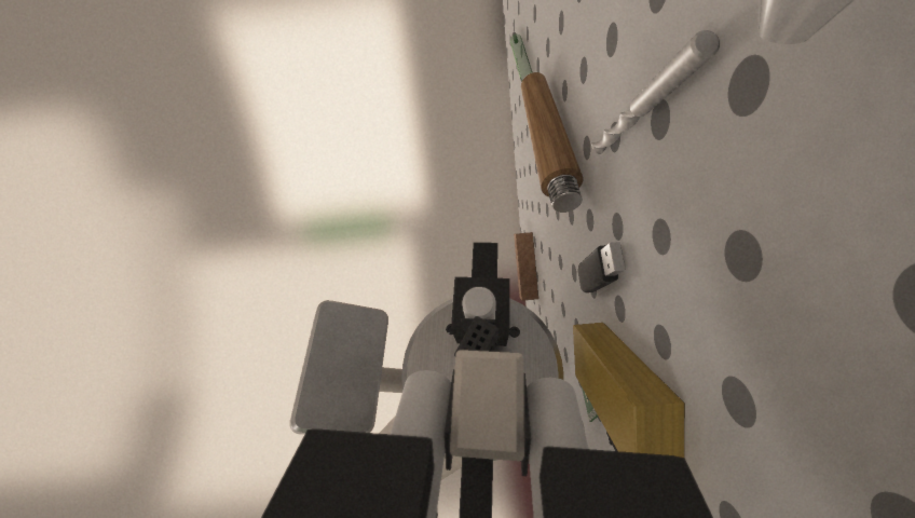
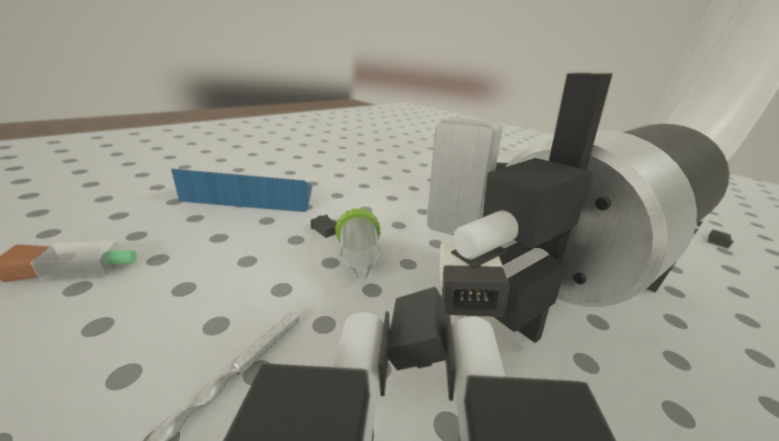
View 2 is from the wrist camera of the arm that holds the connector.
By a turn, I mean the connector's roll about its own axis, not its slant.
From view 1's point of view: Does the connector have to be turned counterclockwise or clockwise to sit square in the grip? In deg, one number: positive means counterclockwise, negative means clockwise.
+27
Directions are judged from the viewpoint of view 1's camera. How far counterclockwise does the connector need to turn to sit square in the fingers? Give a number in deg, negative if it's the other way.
+27
